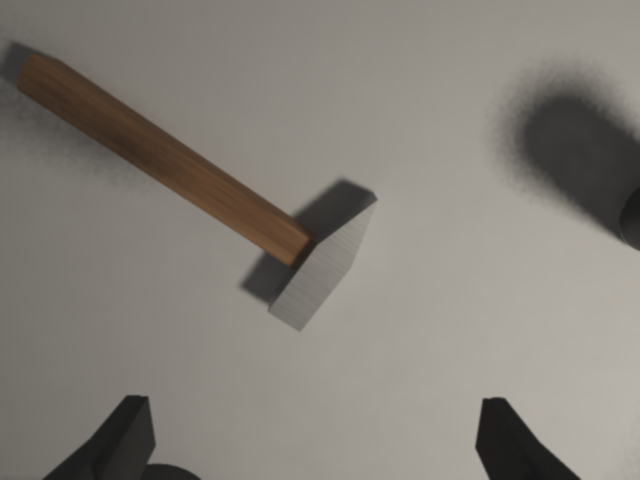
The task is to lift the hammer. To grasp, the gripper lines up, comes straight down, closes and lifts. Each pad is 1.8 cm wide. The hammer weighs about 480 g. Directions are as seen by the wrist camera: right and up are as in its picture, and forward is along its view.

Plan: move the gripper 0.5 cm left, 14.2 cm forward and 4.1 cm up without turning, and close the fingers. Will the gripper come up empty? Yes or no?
No

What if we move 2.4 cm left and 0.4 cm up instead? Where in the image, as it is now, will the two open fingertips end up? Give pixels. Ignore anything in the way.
(72, 406) and (397, 408)

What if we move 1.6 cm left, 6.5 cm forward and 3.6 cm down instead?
(177, 434) and (387, 435)

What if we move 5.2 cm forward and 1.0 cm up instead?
(204, 341) and (429, 342)
